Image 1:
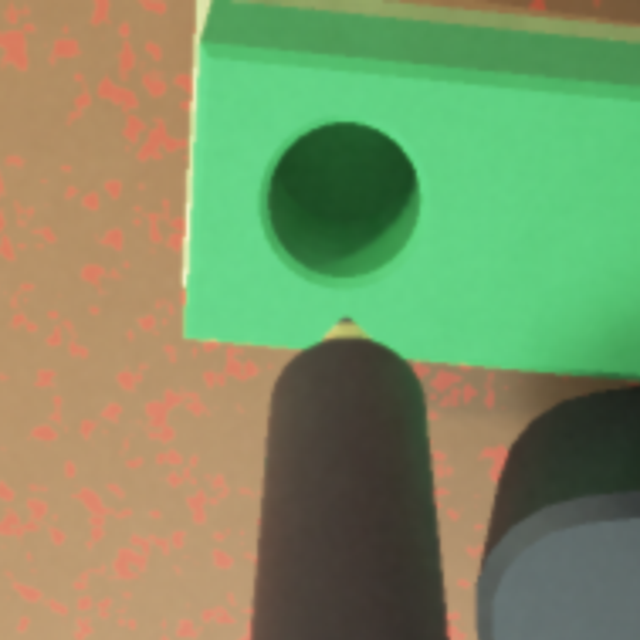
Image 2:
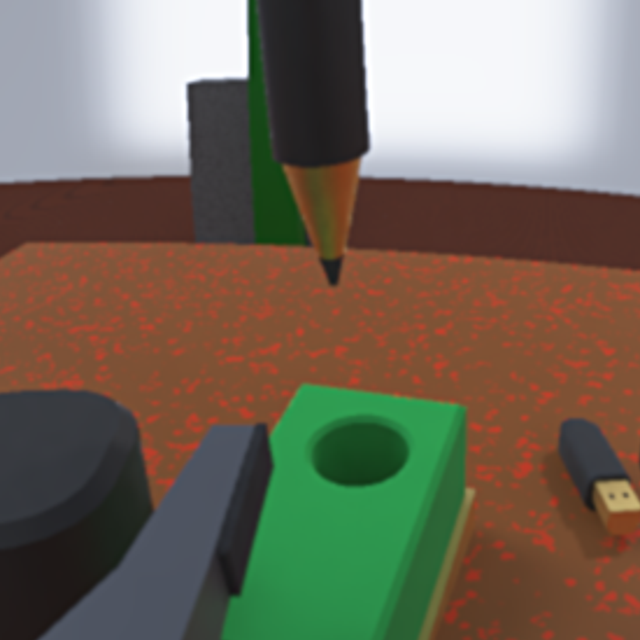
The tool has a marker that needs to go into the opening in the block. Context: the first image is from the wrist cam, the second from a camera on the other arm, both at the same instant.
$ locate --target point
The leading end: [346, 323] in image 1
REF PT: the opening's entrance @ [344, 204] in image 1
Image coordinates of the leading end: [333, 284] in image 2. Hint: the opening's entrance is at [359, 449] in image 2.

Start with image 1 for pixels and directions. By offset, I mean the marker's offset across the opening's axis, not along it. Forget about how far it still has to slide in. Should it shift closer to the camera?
Yes
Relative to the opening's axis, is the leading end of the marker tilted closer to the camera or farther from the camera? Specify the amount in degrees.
0.0°
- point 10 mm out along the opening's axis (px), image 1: [344, 230]
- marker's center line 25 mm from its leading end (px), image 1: [347, 418]
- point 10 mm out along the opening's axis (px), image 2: [355, 407]
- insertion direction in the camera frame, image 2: [0.02, 0.76, 0.64]
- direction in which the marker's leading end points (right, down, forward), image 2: [0.02, 0.76, 0.64]
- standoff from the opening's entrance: 35.6 mm
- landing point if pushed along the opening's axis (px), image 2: [350, 448]
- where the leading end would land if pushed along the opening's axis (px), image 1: [345, 218]
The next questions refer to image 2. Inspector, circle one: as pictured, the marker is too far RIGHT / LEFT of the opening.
Left
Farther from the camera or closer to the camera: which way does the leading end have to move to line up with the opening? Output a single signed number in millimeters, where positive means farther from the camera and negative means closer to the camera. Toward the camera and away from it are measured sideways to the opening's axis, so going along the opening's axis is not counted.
-0.3
